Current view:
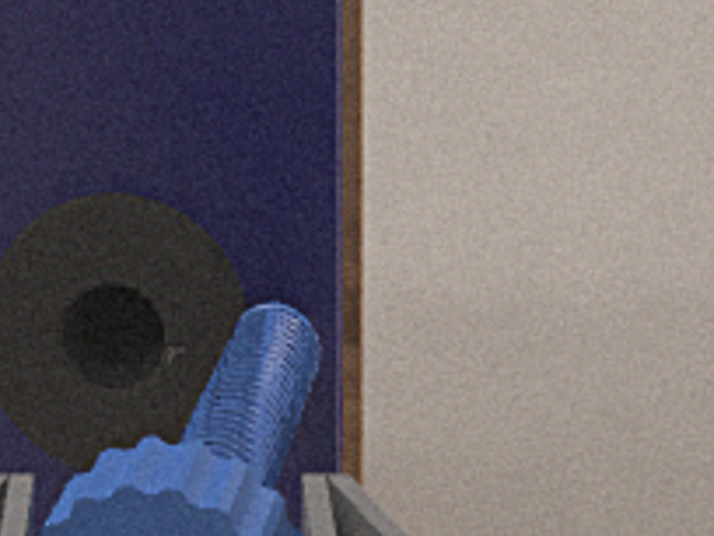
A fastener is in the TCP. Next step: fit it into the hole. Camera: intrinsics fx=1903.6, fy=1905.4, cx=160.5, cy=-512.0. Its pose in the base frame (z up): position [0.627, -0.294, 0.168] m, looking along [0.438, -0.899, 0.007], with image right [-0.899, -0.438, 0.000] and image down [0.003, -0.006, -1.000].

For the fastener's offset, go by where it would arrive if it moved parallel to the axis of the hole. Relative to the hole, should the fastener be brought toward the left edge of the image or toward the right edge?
It should be brought toward the left edge.

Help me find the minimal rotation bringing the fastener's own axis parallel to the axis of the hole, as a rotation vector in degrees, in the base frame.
[0, 0, 7]

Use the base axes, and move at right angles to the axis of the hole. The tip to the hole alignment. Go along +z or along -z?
-z

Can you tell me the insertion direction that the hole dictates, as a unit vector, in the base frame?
[0.33, -0.94, 0.00]

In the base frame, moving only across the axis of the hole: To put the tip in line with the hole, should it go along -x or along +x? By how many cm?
+x, 1.41 cm

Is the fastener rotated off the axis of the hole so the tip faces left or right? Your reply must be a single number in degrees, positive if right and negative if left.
7

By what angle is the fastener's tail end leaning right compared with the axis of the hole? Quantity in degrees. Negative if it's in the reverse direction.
-7

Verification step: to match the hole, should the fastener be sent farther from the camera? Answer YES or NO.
YES

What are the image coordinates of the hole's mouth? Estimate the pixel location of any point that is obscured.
[113, 339]

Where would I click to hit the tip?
[276, 346]

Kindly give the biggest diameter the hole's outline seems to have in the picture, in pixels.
106 px

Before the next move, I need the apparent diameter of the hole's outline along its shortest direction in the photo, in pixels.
100 px

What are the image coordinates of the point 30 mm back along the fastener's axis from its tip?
[202, 523]

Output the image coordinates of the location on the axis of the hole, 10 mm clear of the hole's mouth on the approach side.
[96, 391]

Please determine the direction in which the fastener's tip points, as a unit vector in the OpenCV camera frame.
[0.24, 0.01, 0.97]

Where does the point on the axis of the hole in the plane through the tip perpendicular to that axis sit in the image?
[107, 357]

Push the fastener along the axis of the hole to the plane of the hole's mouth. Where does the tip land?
[278, 328]

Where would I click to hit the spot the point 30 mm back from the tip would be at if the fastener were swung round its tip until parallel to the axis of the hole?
[253, 531]
